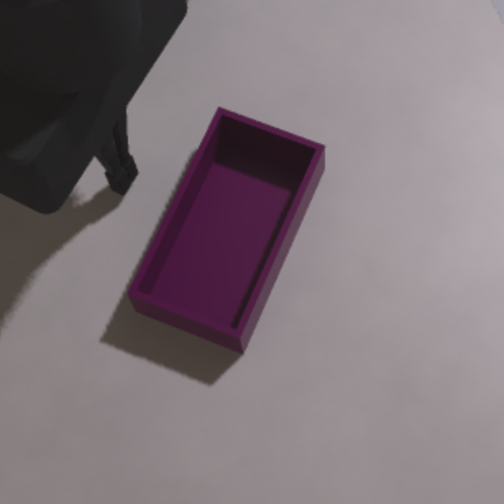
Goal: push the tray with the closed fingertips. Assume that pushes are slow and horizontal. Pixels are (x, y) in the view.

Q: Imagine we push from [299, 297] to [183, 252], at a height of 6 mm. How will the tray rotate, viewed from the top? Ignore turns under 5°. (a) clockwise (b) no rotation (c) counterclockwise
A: a
